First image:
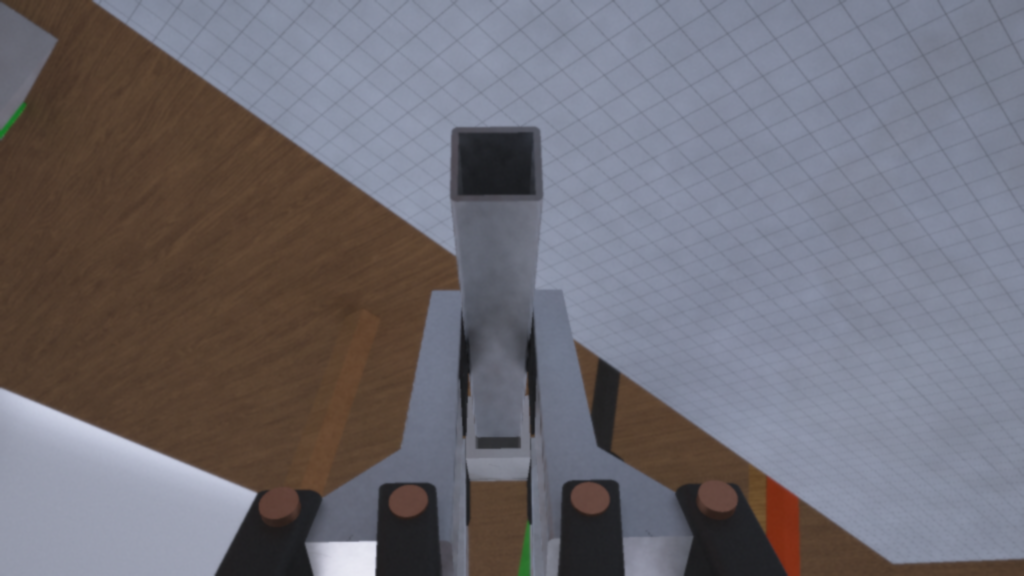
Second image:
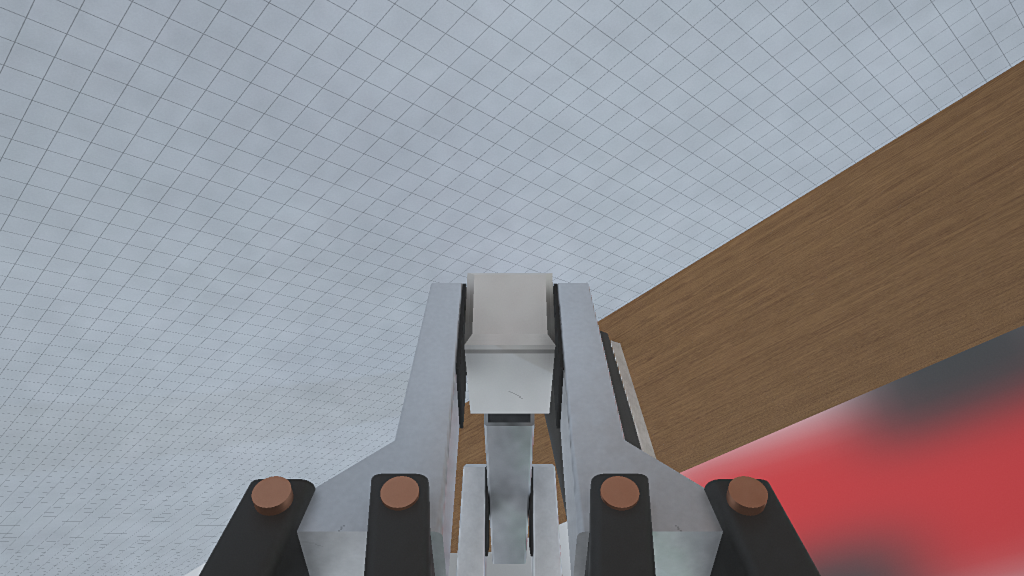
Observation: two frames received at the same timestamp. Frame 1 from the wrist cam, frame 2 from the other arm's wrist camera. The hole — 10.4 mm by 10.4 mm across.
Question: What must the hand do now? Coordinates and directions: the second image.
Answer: It's lined up and straight, so slide it straight in.

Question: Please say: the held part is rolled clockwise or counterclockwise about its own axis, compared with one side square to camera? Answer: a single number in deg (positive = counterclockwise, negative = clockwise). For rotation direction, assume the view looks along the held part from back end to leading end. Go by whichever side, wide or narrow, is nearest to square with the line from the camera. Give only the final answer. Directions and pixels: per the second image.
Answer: 0

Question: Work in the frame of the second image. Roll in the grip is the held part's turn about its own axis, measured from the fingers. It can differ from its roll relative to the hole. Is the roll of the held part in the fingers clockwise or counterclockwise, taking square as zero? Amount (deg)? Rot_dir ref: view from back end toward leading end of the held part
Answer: 0 degrees

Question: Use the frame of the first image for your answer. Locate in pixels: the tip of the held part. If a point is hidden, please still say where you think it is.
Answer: x=498, y=414

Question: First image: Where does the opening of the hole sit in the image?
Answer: x=497, y=426

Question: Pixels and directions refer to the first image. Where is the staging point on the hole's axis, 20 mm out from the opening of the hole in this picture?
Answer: x=497, y=399

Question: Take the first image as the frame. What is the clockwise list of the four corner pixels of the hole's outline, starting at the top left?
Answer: x=475, y=405, x=519, y=404, x=521, y=448, x=475, y=449

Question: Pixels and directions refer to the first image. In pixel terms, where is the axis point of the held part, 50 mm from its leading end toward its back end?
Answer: x=497, y=319

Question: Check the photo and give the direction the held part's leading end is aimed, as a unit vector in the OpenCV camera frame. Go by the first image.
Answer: [-0.01, 0.45, 0.89]

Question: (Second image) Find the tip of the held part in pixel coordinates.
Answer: x=509, y=403

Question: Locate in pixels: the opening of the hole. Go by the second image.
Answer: x=509, y=379

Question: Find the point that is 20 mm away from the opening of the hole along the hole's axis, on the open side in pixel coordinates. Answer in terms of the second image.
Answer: x=509, y=426

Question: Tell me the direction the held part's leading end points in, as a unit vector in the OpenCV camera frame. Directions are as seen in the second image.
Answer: [0.00, -0.59, -0.81]

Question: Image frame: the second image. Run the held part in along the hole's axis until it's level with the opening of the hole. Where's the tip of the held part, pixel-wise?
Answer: x=509, y=379

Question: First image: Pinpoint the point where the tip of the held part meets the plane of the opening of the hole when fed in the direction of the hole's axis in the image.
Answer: x=498, y=426

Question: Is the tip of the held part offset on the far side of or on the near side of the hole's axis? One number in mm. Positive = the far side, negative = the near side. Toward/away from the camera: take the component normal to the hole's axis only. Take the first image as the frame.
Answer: -0.1

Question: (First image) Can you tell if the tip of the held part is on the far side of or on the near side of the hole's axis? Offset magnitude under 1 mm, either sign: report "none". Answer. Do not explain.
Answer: none
